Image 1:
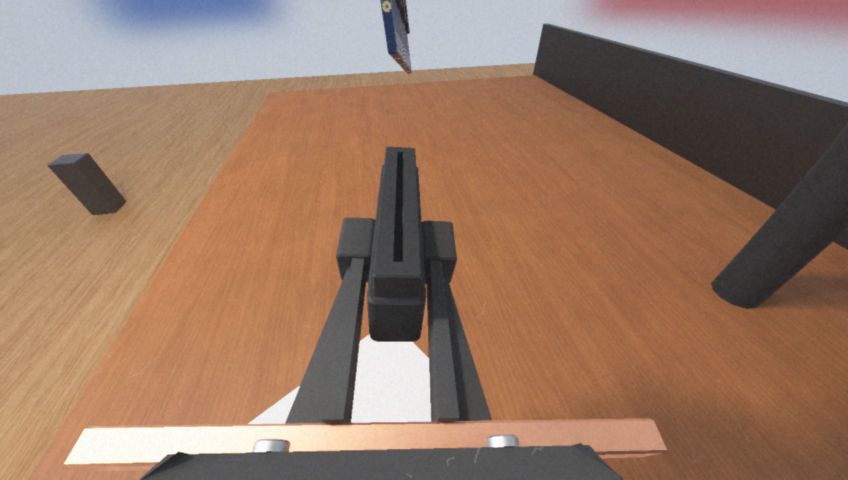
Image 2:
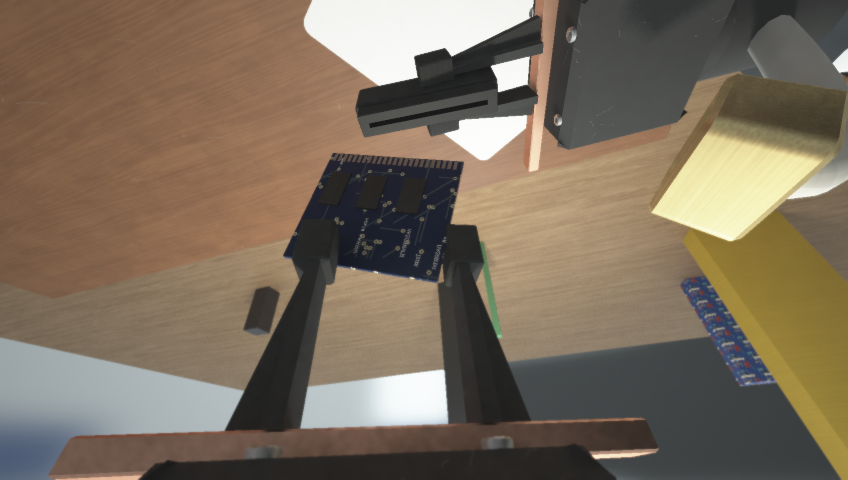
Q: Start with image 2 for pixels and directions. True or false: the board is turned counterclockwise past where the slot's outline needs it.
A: False

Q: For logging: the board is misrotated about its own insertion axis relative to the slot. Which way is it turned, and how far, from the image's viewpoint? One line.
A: clockwise 3.1 degrees

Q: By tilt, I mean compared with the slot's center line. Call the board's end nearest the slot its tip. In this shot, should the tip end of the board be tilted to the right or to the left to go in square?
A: It should be tilted to the left.

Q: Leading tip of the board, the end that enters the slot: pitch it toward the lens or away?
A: Away

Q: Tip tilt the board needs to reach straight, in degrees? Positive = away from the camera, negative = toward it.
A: +14.2°

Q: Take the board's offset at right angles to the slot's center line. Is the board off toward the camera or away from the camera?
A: away from the camera

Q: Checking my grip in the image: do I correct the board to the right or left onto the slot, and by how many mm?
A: Right, 13.1 mm

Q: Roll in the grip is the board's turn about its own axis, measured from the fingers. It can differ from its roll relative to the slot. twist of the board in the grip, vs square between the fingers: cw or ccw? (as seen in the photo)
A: ccw

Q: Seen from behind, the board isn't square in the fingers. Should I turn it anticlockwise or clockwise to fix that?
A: clockwise
